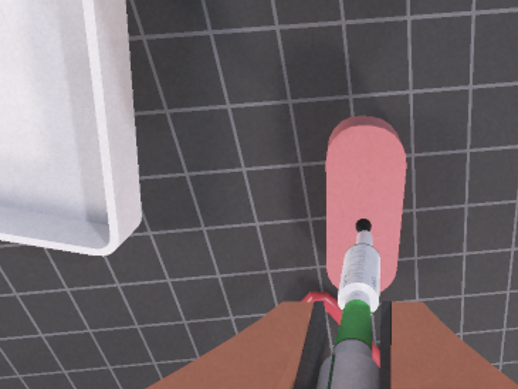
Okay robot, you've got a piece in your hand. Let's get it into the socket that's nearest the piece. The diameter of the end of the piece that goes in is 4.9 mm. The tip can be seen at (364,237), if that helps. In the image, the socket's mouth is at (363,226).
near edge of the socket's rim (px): (362,218)
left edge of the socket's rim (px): (355,226)
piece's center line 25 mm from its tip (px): (360,277)
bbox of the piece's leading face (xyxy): [357, 230, 372, 244]
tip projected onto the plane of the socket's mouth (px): (363,217)
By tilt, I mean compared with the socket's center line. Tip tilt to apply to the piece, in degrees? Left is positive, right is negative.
+5°
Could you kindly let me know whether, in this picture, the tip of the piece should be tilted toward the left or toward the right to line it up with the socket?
The tip should be tilted toward the left.
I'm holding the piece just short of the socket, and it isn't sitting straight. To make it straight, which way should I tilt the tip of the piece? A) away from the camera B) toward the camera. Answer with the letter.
A
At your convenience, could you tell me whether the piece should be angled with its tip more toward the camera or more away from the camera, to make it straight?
Away
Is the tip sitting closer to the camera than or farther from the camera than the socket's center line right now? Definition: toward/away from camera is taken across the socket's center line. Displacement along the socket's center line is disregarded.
closer
